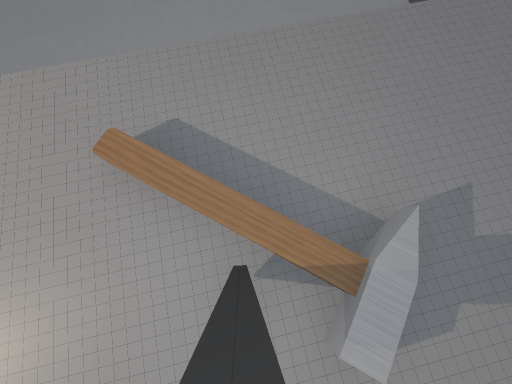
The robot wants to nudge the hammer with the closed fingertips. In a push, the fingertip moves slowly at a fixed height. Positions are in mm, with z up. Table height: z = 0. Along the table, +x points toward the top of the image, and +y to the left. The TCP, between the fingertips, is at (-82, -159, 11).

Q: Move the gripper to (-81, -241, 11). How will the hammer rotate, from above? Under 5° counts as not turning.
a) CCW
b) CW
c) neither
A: b

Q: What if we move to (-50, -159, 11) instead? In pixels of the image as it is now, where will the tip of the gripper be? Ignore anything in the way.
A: (241, 228)
